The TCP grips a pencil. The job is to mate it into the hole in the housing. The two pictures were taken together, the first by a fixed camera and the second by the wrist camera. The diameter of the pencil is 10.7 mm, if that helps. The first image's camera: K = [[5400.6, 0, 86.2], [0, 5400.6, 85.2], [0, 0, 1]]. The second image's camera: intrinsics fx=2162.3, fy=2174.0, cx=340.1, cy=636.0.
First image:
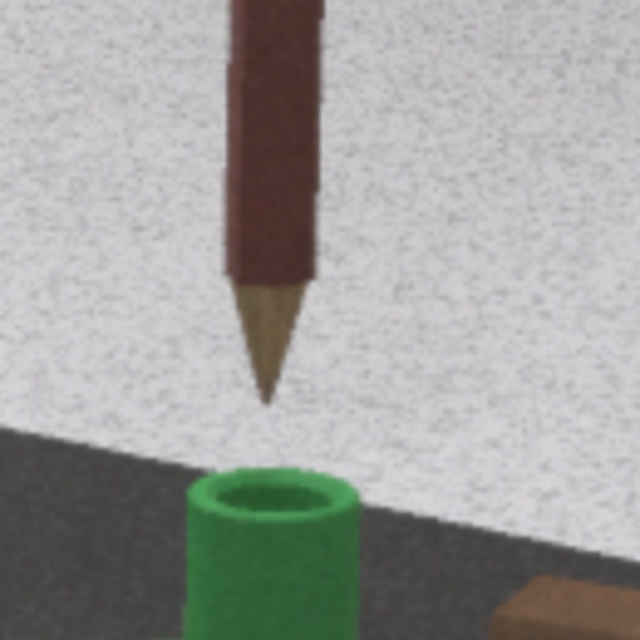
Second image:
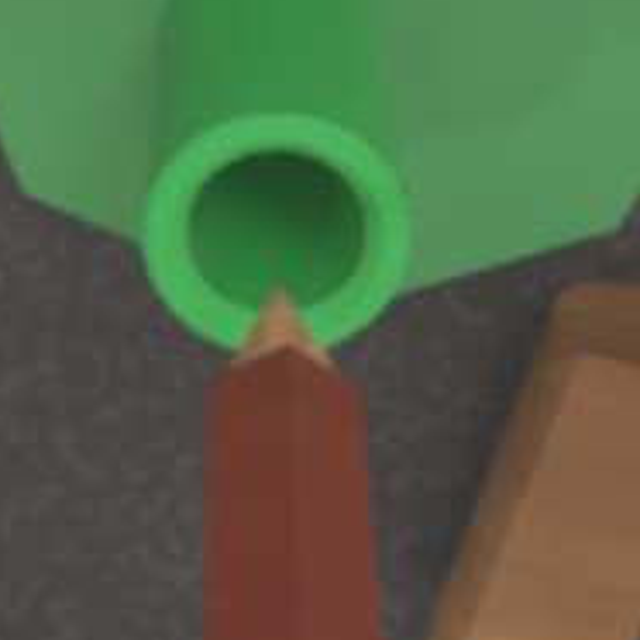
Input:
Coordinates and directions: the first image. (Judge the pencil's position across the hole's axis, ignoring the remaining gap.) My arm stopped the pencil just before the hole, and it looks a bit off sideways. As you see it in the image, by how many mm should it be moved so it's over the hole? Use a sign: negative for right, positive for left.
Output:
-1.2 mm
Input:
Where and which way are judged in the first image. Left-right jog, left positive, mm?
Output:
-1.2 mm
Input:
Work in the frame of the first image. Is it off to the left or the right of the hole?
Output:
left
